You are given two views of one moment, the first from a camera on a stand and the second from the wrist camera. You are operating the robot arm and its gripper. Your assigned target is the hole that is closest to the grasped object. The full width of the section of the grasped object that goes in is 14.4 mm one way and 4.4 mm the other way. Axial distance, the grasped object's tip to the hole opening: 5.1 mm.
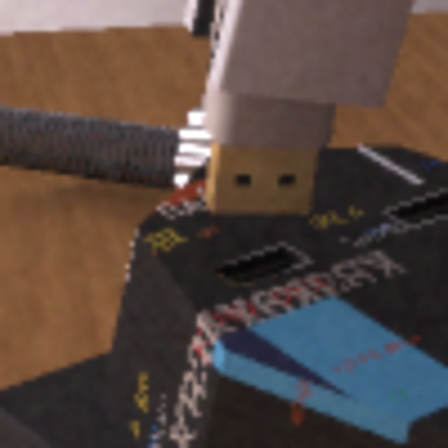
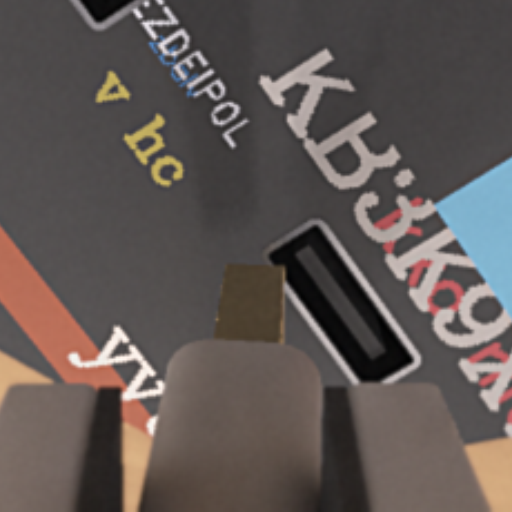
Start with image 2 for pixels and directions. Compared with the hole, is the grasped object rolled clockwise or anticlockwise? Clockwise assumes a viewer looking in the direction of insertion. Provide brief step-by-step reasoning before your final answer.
Across its tip, its midline runs from [225, 344] to [283, 347]
Matched to the hole, that would run from [230, 358] to [278, 333]
So it's rolled about 34° clockwise
=> Clockwise
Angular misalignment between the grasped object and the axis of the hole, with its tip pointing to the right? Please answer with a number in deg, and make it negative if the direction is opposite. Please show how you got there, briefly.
Tip at [254, 346]
10 mm back along its center line: [244, 438]
If it were straight, that would be at [259, 430]
The difference has a component of 16.0 px to the left
At about 14.93 px/mm, that's 16.0 / 14.93 = 1.1 mm
Its back end leans asin(1.1 / 10) = 6° that way, so its tip points to the right
=> 6
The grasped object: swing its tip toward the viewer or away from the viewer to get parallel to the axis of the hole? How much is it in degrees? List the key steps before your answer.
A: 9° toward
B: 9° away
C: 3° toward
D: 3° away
Tip at [254, 346]
10 mm back along its center line: [244, 438]
If it were straight, that would be at [259, 430]
The difference has a component of 6.6 px away from the viewer
At about 13.08 px/mm, that's 6.6 / 13.08 = 0.5 mm
Its back end leans asin(0.5 / 10) = 3° that way, so its tip points toward the viewer
=> D
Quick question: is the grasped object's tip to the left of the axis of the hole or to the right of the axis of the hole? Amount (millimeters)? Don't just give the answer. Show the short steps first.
Tip at [254, 346], hole at [342, 308]
Gap along the axis ≈ 5.1 mm
Pushed straight in, it lands at [252, 310]
Its miss has a component of 89.3 px to the left
Scale that way ≈ 12.41 px/mm
Offset = 89.3 / 12.41 = 7.2 mm
=> 7.2 mm left
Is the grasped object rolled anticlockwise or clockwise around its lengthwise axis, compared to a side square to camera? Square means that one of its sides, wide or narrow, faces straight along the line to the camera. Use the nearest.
Anticlockwise
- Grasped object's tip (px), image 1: [256, 208]
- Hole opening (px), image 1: [261, 265]
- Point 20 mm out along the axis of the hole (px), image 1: [291, 139]
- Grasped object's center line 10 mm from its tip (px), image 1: [265, 143]
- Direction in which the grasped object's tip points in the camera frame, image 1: [-0.11, 0.93, 0.34]
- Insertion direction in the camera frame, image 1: [-0.19, 0.89, 0.41]
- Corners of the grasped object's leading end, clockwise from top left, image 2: [225, 261], [284, 264], [282, 426], [225, 423]
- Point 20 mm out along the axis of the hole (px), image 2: [379, 479]
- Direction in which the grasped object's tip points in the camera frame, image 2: [0.09, -0.29, 0.95]
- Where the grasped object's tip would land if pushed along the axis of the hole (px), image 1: [249, 239]
